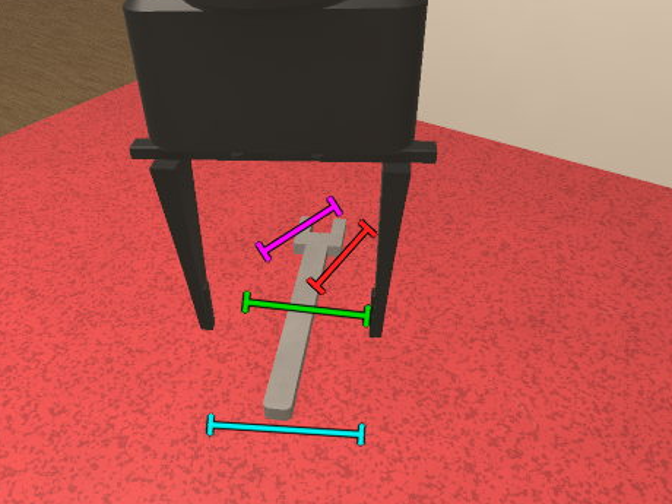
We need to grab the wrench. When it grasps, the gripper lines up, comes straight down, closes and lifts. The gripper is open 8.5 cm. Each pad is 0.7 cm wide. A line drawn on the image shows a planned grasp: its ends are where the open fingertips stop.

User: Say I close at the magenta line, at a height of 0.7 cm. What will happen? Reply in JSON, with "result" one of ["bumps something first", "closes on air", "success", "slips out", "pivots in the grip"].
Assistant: {"result": "pivots in the grip"}
